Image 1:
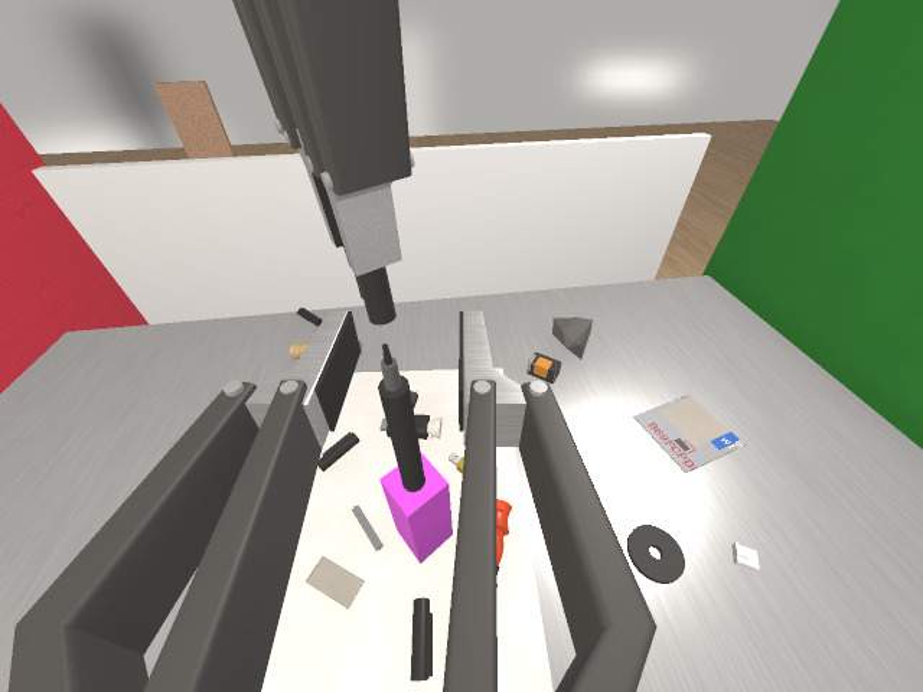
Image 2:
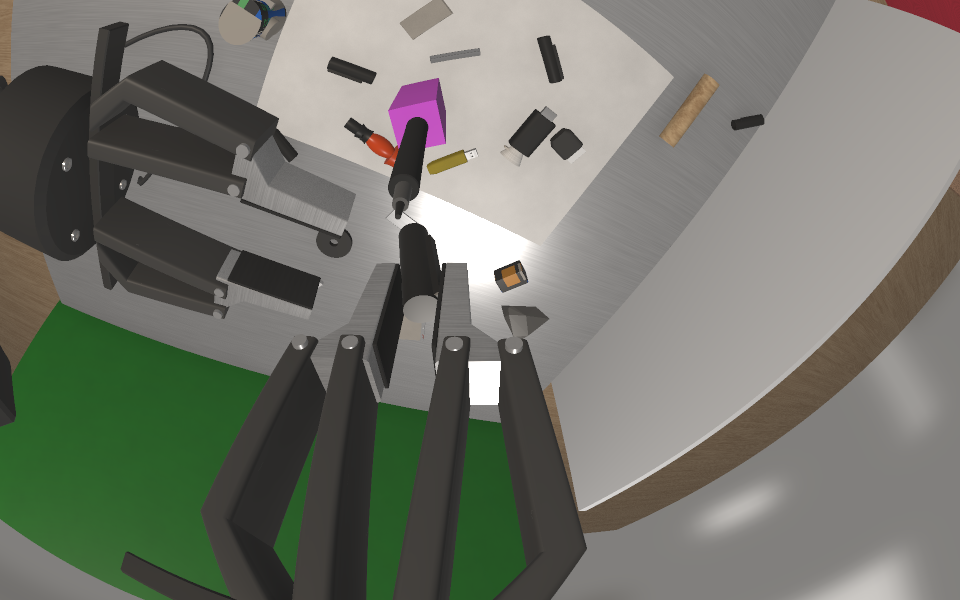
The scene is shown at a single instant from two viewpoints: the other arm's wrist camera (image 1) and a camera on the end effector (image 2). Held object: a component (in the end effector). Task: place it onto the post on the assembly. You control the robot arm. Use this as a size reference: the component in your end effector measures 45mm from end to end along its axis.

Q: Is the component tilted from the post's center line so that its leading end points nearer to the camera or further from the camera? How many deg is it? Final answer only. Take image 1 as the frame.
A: 7° nearer

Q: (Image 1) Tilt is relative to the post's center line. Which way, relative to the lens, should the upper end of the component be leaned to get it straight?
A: Toward the lens

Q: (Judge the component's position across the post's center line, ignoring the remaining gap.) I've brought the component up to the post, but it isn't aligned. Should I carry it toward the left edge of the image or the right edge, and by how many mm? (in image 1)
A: The left edge, 1.7 mm

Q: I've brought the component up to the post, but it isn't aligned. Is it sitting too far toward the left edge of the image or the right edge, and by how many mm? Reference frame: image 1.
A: The right edge, 1.7 mm

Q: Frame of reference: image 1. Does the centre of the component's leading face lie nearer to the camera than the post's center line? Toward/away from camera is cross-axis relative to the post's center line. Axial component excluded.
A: no

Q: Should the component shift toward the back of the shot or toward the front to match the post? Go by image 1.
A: Toward the front

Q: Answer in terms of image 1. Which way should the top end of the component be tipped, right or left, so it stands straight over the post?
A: It should be tipped right.

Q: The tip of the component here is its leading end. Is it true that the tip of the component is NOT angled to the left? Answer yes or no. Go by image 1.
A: yes
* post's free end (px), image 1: (384, 345)
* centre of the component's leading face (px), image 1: (382, 318)
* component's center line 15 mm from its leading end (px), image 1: (375, 289)
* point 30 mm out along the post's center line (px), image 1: (373, 291)
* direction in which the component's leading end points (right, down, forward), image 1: [0.08, 0.80, 0.59]
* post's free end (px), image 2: (397, 217)
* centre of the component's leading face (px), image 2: (413, 235)
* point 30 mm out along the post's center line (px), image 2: (390, 257)
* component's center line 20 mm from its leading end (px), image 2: (416, 263)
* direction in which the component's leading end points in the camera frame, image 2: [-0.20, -0.67, 0.72]
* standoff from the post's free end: 9.8 mm
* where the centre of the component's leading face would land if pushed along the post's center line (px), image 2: (414, 223)
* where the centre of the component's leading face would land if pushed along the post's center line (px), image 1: (386, 334)
